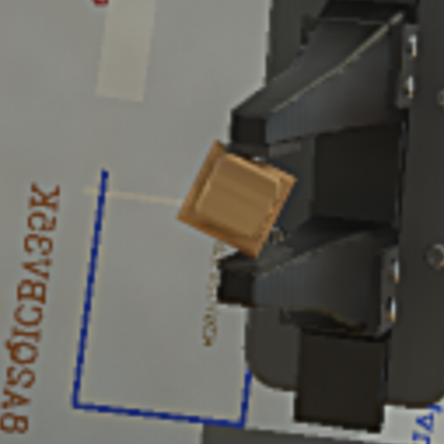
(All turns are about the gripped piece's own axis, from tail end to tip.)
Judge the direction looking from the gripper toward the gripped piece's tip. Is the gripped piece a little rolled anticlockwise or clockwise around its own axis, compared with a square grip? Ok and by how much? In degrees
Anticlockwise, 22 degrees

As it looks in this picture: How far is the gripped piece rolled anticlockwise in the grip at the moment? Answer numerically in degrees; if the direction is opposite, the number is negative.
-22

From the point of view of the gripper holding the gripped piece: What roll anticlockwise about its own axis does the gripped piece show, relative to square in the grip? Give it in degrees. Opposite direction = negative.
22

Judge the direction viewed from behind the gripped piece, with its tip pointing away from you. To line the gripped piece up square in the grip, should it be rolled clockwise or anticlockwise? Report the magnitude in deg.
Clockwise, 22 degrees
